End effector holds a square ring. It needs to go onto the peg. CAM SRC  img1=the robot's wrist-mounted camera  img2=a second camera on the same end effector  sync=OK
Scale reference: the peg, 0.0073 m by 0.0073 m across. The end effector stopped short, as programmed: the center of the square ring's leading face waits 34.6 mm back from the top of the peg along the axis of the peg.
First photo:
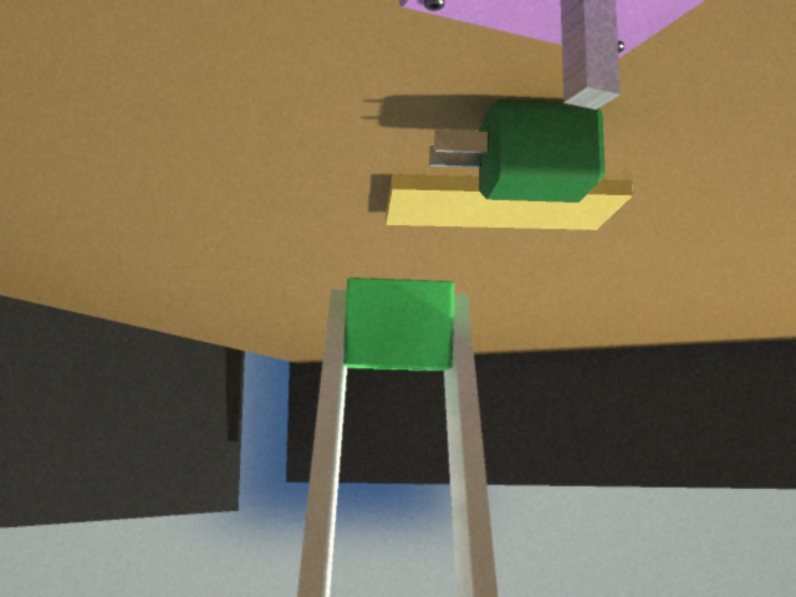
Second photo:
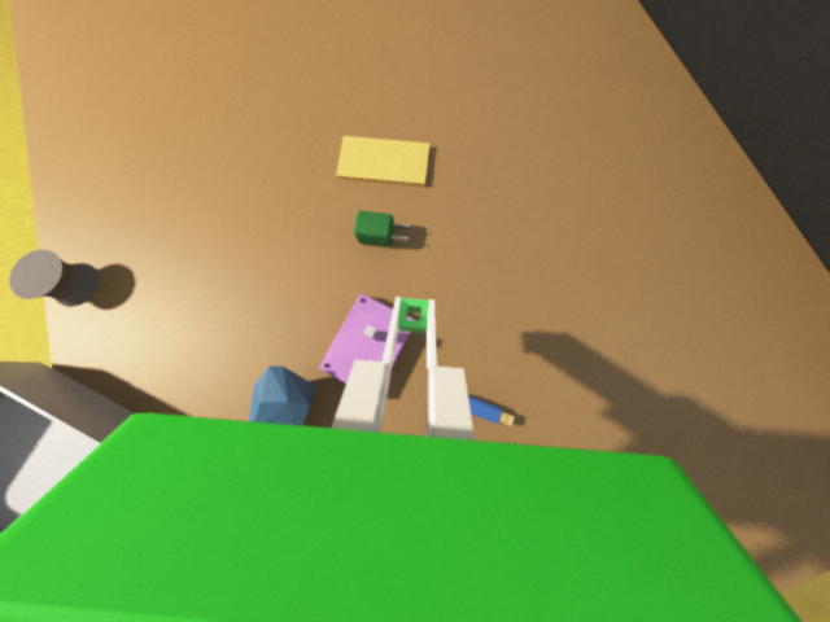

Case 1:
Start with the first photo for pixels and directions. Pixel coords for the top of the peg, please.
[591, 98]
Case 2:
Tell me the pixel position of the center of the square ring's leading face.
[399, 285]
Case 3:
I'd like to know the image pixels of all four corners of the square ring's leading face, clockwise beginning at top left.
[346, 276], [455, 280], [446, 293], [349, 290]
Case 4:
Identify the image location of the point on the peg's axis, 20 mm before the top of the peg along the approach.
[595, 202]
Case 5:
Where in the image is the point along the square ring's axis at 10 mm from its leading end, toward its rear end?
[397, 340]
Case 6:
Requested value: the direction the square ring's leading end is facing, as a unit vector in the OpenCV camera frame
[0.03, -0.99, 0.11]
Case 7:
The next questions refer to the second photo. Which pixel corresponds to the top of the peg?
[369, 331]
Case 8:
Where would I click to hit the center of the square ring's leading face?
[413, 319]
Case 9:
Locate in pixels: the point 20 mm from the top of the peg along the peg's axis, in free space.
[365, 327]
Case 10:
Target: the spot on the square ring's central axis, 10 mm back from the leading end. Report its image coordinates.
[413, 315]
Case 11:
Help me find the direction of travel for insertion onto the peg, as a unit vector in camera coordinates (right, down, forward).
[0.02, 0.20, 0.98]
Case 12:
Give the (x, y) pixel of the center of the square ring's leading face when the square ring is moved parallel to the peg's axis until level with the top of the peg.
[414, 327]
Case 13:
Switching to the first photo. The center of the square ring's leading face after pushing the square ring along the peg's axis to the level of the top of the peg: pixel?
[400, 109]
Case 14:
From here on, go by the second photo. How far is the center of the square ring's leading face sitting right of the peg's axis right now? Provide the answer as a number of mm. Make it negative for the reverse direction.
35.7
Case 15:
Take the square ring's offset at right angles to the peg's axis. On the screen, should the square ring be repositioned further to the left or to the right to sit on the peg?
It should be repositioned further to the left.
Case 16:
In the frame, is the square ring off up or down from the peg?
up
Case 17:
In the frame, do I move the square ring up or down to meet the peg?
down
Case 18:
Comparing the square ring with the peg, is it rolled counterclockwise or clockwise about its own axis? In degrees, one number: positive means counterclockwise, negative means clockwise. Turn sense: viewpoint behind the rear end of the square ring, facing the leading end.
22
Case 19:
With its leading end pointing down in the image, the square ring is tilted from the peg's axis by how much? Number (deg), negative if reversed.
5
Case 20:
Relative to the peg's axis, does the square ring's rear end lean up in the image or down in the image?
up
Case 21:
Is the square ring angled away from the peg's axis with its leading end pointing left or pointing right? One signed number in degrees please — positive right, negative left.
-2
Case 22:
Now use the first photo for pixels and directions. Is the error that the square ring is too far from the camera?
Yes
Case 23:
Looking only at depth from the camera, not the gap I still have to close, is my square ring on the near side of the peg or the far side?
It's on the far side.
